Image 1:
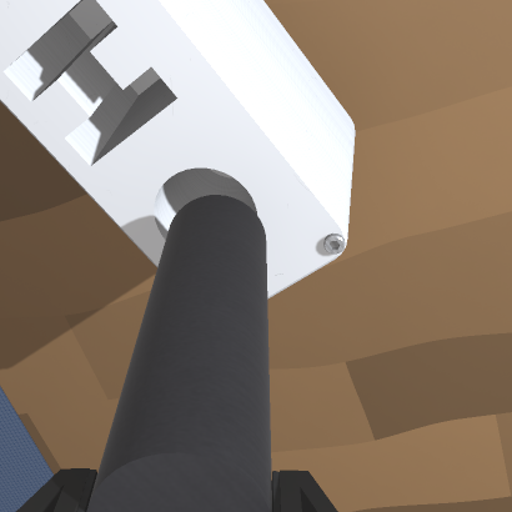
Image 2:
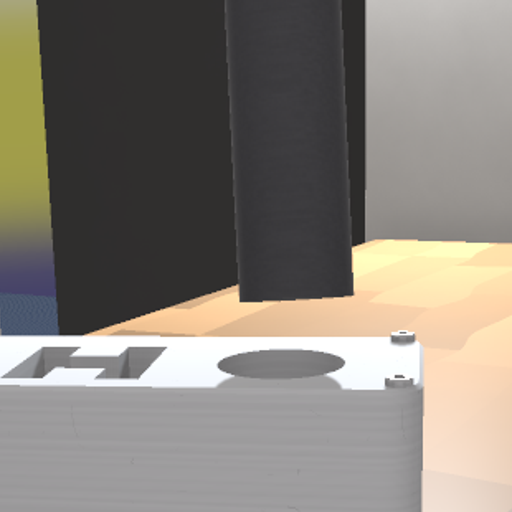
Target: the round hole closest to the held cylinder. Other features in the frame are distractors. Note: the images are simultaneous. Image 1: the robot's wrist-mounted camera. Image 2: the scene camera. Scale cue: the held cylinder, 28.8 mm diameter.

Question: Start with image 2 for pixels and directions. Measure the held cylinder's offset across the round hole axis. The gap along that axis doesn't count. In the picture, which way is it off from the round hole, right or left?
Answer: right

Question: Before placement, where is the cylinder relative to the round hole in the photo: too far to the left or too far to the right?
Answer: It's too far to the right.

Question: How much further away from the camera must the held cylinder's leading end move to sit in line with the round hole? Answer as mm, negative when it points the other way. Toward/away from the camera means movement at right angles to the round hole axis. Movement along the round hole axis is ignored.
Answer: -4.5

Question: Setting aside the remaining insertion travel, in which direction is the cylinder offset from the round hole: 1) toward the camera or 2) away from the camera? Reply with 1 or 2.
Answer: 2

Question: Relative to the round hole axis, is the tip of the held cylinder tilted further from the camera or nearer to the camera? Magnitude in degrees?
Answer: Nearer, 12°

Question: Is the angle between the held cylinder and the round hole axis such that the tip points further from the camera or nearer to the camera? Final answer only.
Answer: Nearer

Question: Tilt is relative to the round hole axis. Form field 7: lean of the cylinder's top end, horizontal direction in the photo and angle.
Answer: Left, 2°

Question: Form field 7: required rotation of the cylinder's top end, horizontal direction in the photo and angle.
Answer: Right, 2°

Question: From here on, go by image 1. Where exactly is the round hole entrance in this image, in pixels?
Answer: (205, 216)

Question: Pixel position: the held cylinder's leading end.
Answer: (216, 242)

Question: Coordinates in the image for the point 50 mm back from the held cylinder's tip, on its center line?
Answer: (207, 317)

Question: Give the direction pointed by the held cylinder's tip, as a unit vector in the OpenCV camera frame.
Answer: [0.02, -0.44, 0.90]

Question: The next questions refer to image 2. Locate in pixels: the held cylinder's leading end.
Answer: (296, 298)

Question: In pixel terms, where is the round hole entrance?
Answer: (280, 363)

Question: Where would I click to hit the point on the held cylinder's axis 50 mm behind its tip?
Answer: (287, 99)

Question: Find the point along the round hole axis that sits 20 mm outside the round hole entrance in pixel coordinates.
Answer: (279, 285)

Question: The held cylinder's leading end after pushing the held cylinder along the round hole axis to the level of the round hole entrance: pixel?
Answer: (297, 358)

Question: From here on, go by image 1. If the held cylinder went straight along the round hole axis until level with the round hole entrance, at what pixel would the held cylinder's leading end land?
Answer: (225, 217)

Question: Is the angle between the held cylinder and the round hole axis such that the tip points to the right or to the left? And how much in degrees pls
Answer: Left, 4°

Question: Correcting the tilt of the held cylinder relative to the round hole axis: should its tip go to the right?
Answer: Yes
